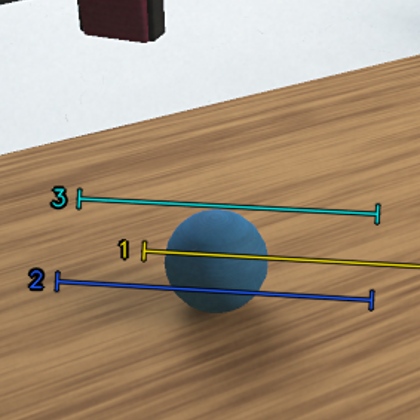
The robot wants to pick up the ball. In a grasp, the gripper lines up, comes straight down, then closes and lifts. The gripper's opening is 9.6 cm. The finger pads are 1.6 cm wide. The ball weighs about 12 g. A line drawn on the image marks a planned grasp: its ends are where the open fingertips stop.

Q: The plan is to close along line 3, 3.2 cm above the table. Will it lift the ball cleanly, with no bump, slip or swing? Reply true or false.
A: false
